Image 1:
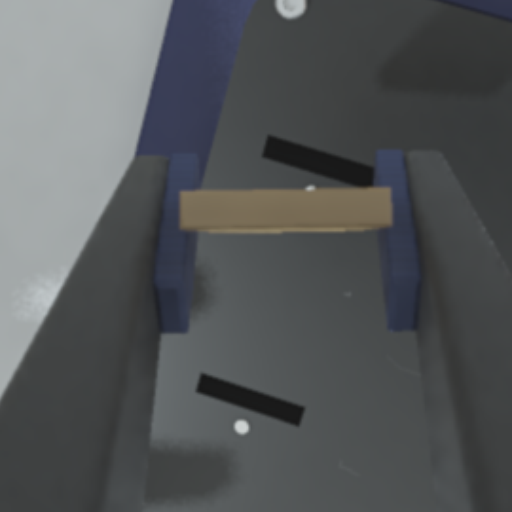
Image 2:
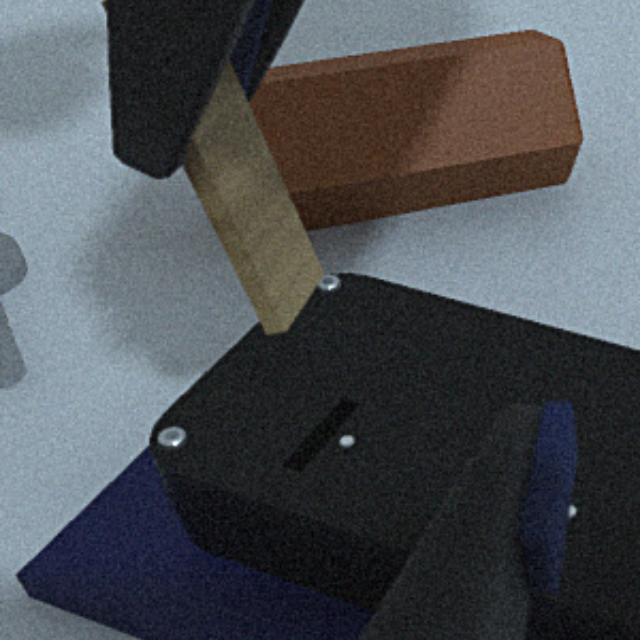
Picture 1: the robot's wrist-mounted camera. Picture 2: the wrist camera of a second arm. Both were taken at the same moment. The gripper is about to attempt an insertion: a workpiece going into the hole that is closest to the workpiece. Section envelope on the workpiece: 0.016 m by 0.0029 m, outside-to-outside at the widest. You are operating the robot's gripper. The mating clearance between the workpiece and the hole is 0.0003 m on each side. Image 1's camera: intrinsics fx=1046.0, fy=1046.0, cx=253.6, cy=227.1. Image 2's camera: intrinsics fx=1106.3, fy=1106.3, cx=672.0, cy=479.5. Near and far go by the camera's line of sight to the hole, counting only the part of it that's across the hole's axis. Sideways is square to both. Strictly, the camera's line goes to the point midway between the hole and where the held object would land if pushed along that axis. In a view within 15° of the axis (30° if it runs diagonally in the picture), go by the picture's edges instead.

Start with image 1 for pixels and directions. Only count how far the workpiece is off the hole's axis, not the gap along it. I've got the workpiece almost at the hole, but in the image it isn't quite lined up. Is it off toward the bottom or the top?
bottom
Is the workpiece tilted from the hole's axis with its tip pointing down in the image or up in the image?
Down
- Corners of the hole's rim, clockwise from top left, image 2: [341, 398], [360, 403], [300, 472], [281, 466]
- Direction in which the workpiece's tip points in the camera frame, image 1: [0.04, 0.01, 1.00]
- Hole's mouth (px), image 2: [321, 434]
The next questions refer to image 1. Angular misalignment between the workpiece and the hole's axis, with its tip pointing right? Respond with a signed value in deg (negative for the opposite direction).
-8
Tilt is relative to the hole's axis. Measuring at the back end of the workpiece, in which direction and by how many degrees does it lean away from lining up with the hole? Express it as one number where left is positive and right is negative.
-8°
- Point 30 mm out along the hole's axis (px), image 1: [289, 210]
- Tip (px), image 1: [289, 219]
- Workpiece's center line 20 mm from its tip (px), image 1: [287, 215]
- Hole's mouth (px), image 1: [320, 163]
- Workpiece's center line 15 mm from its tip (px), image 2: [249, 203]
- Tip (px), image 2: [297, 304]
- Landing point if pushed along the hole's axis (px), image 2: [333, 438]
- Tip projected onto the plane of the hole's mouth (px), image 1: [315, 177]
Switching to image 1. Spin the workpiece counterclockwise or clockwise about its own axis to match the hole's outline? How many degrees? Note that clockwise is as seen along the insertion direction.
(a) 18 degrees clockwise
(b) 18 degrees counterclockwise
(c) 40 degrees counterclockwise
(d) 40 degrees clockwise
a
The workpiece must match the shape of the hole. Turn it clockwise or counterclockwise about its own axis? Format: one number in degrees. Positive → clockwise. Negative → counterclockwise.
18
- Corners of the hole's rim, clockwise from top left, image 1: [267, 134], [381, 169], [373, 192], [261, 157]
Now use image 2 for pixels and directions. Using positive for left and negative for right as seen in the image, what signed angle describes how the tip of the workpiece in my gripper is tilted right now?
-9°
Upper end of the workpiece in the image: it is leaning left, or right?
left
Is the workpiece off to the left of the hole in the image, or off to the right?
It's off to the right.
